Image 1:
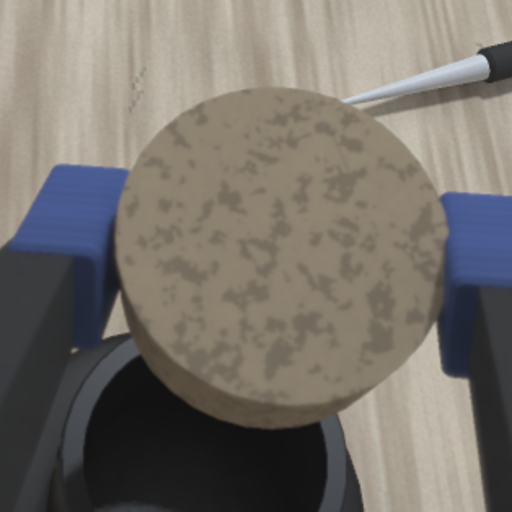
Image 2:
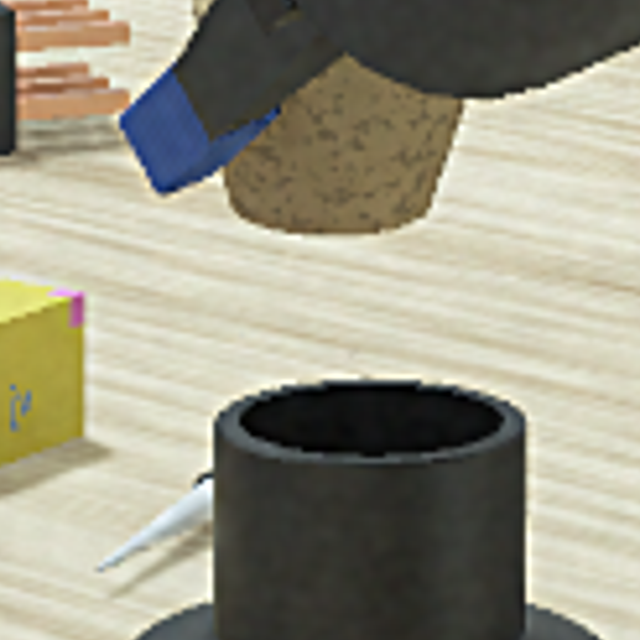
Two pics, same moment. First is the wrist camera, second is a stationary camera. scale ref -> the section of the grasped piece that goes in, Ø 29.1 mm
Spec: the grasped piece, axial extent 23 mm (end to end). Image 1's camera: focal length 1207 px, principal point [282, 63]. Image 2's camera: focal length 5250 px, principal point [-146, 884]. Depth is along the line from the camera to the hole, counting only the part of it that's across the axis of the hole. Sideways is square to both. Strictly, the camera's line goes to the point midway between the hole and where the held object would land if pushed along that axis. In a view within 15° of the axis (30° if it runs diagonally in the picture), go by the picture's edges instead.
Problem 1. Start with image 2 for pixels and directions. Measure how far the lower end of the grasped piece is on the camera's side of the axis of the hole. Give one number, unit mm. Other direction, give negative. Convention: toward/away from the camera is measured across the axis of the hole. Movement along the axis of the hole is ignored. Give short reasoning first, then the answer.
Image 2: bottom at [330, 202], hole at [370, 419]
Image 1: bottom at [251, 317], hole at [207, 453]
Let g be the gap along the axis, d the offset away from image 2's camera, and s the offset to the right in image 2
s ≈ -4.7 mm
In image 2 it looks 23.9 mm out along the axis: 0.96 g + 0.27 d = 23.9
In image 1 it looks 14.3 mm out along the axis: 0.34 g + 0.9 d - 0.26 s = 14.3
Solving: g = 23.3 mm, d = 5.7 mm
So: -5.7

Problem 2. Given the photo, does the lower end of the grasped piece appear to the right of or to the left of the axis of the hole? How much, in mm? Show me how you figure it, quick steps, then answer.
Bottom at [330, 202], hole at [370, 419]
Gap along the axis ≈ 23.1 mm
Pushed straight in, it lands at [329, 405]
Its miss has a component of 41.9 px to the left
Scale that way ≈ 9.0 px/mm
Offset = 41.9 / 9.0 = 4.7 mm
So: 4.7 mm left

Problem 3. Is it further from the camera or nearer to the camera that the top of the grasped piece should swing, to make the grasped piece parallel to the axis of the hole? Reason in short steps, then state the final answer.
If it were straight, the grasped piece would be seen about 77° from end-on
It's seen about 70° from end-on
Its top leans 77 - 70 = 7° nearer to the camera, so its bottom points further from the camera
So: further
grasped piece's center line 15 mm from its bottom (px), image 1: [272, 267]
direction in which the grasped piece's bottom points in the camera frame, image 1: [-0.16, 0.50, 0.85]
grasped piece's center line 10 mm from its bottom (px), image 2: [332, 115]
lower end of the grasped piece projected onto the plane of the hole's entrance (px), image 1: [214, 393]
